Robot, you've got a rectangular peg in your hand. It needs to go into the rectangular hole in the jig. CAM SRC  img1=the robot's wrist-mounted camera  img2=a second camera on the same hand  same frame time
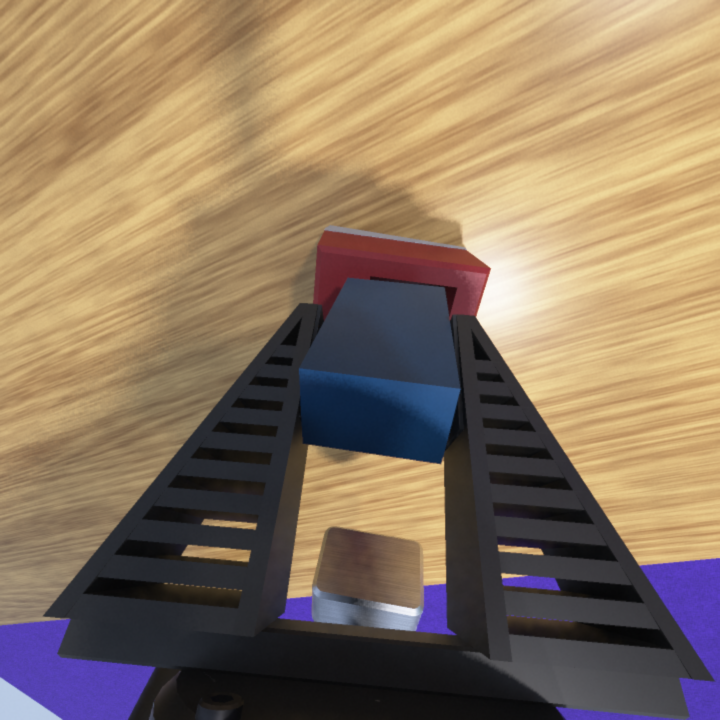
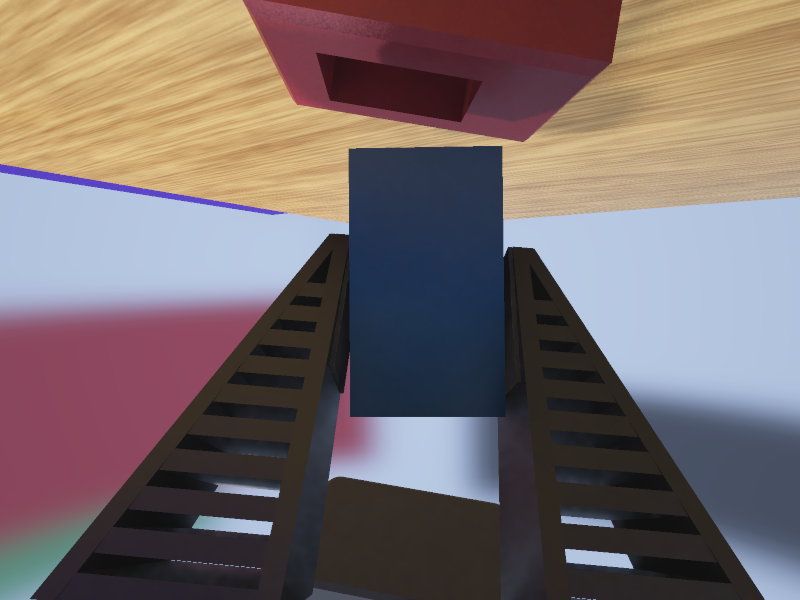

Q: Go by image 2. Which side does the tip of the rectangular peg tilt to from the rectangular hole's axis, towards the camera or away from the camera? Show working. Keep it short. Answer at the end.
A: If it were straight, the rectangular peg would be seen about 75° from end-on
It's seen about 71° from end-on
Its back end leans 75 - 71 = 4° towards the camera, so its tip points away from the camera
So: Away
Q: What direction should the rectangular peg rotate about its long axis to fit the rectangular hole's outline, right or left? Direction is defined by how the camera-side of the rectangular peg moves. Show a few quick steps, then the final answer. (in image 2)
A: Across its tip, its midline runs from [355, 165] to [492, 163]
Matched to the rectangular hole, that would run from [354, 163] to [490, 165]
So it's rolled about 4° left
So: Right
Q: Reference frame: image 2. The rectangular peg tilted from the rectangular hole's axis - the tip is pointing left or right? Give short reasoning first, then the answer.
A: Tip at [423, 164]
30 mm back along its center line: [424, 308]
If it were straight, that would be at [402, 306]
The difference has a component of 21.2 px right
At about 4.76 px/mm, that's 21.2 / 4.76 = 4.5 mm
Its back end leans asin(4.5 / 30) = 9° that way, so its tip points left
So: Left
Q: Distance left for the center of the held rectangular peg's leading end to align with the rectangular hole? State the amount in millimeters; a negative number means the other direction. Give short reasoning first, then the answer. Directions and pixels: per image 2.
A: Tip at [423, 164], rectangular hole at [397, 91]
Gap along the axis ≈ 12.4 mm
Pushed straight in, it lands at [432, 104]
Its miss has a component of 35.7 px right
Scale that way ≈ 4.94 px/mm
Offset = 35.7 / 4.94 = 7.2 mm
So: +7.2
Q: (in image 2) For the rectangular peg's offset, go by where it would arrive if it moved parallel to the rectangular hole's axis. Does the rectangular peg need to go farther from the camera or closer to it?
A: Closer to the camera, by 3.2 mm.
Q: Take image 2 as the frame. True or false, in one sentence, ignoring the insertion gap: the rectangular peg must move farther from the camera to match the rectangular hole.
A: False, it must not move farther from the camera.
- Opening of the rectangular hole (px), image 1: [408, 309]
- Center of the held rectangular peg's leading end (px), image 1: [392, 311]
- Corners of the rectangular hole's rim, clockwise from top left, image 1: [370, 276], [457, 287], [443, 340], [362, 331]
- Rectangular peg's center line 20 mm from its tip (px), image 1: [386, 343]
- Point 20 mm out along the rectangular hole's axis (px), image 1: [417, 333]
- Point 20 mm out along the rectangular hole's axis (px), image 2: [383, 193]
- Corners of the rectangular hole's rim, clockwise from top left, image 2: [315, 52], [482, 81], [460, 122], [329, 100]
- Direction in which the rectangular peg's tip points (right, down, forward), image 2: [-0.01, -1.00, 0.02]
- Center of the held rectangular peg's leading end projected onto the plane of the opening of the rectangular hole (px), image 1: [389, 298]
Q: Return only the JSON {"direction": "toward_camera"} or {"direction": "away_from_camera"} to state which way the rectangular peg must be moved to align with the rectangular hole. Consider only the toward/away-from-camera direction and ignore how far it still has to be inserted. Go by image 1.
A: {"direction": "away_from_camera"}
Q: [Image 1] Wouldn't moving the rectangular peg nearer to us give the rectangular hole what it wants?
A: No
